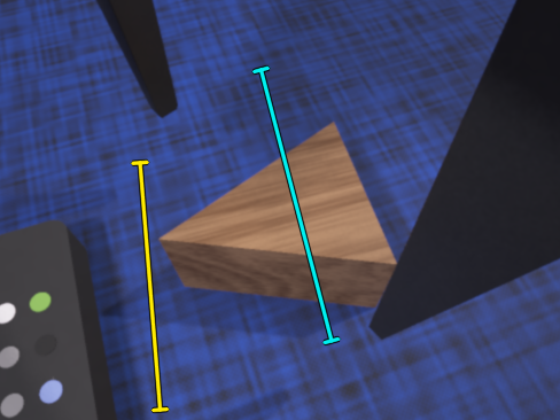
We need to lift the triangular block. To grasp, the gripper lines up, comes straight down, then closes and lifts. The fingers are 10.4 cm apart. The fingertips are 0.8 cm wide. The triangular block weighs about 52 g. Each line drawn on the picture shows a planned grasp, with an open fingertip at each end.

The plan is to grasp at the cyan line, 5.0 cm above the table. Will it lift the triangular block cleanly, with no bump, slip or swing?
No
